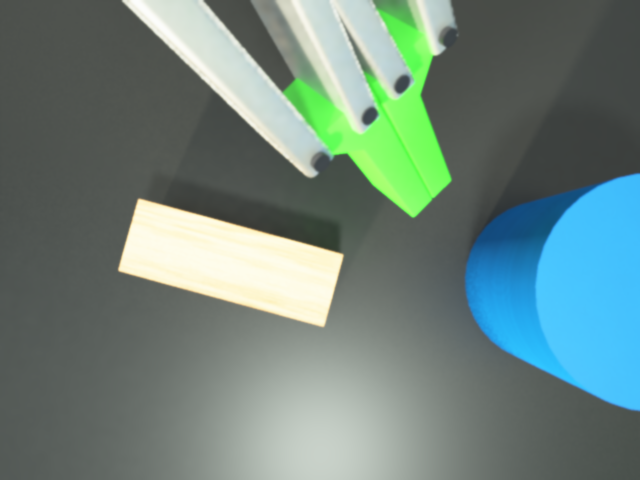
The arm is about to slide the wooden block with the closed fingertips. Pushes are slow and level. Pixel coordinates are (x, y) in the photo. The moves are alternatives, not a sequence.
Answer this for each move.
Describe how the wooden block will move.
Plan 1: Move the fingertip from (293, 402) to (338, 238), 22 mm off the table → It slides, and turns counterclockwise by about 50° (seen from above).
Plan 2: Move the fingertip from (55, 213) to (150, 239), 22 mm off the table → It slides along with almost no turn.
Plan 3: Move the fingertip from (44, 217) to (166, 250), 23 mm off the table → It slides along with almost no turn.
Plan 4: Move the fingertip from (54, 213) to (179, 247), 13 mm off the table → It slides along with almost no turn.
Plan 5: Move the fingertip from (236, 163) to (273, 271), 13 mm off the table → It slides, and turns clockwise by about 20° (seen from above).
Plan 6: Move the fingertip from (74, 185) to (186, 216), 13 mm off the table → It slides, and turns clockwise by about 10° (seen from above).
